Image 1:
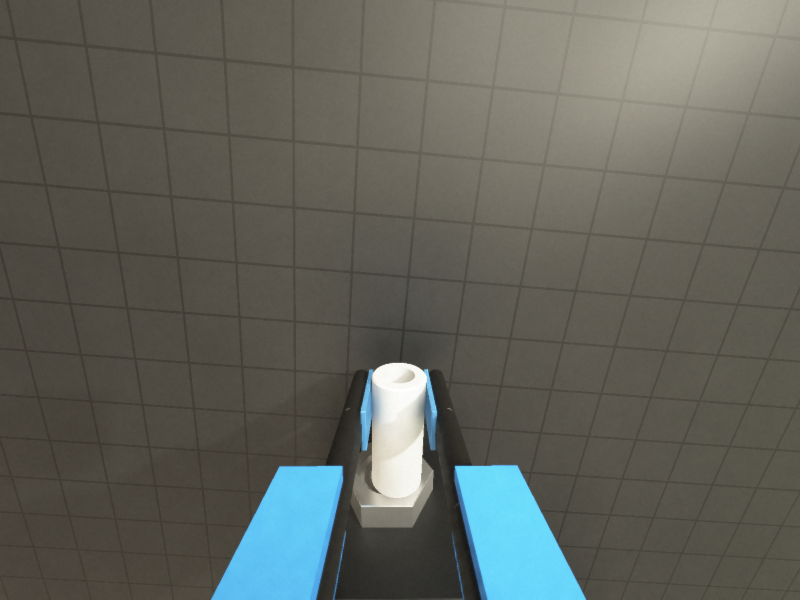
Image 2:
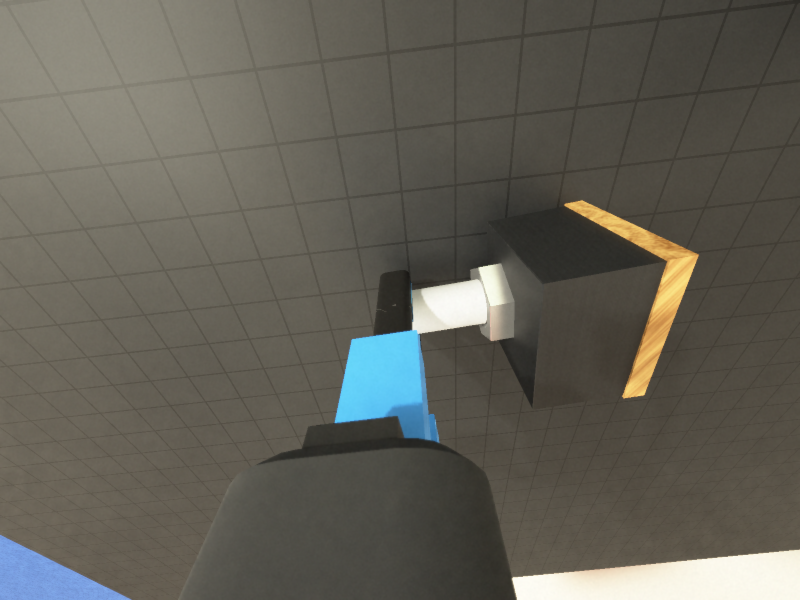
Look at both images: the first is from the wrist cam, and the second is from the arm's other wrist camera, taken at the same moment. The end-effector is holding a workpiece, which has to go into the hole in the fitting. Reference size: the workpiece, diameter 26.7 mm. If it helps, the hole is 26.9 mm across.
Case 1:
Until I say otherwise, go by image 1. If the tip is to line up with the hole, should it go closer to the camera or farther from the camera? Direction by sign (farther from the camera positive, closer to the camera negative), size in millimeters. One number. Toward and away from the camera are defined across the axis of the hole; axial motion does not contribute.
5

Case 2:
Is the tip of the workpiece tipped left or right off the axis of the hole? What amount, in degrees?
1.5° left
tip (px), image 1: (396, 475)
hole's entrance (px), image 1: (388, 470)
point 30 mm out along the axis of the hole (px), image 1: (387, 423)
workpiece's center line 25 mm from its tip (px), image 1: (397, 436)
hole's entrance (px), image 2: (479, 303)
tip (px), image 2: (480, 301)
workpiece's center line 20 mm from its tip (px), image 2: (447, 306)
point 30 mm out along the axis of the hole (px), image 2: (432, 311)
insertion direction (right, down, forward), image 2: [0.98, -0.18, -0.06]
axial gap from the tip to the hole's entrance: 0 mm
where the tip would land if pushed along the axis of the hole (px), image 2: (481, 301)
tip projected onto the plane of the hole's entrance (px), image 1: (396, 476)

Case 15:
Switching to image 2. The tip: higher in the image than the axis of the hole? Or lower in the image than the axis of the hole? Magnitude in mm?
1 mm higher

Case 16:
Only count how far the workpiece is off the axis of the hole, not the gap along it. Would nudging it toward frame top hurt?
Yes
